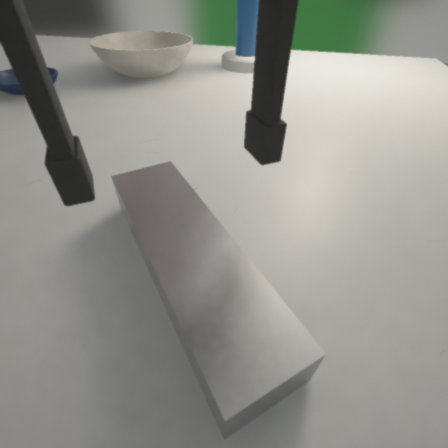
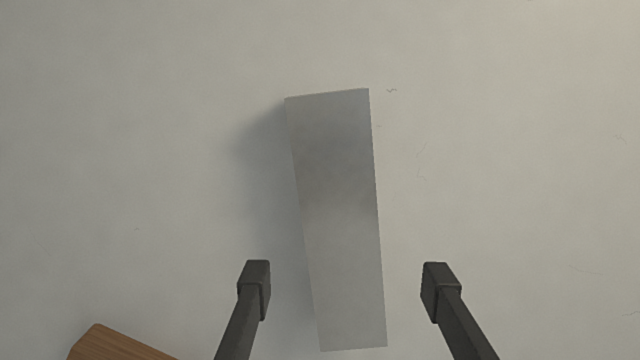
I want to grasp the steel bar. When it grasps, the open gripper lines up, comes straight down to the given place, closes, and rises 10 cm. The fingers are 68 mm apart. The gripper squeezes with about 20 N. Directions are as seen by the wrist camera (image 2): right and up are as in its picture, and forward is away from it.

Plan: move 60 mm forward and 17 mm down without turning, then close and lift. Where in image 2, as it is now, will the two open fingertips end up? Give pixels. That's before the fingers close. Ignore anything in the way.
[284, 277] and [392, 278]

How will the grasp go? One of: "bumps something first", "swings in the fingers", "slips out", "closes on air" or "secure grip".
swings in the fingers

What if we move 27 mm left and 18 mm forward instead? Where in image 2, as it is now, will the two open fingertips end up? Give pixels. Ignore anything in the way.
[223, 267] and [357, 269]

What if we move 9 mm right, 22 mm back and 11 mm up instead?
[284, 266] and [460, 268]

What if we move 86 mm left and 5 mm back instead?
[72, 281] and [226, 283]

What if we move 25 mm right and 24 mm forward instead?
[324, 265] and [454, 266]

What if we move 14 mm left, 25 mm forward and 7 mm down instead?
[250, 278] and [379, 279]

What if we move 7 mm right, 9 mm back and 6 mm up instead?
[282, 270] and [443, 272]

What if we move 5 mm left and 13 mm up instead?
[260, 249] and [411, 251]

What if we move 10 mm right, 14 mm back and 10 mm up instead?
[290, 264] and [457, 266]
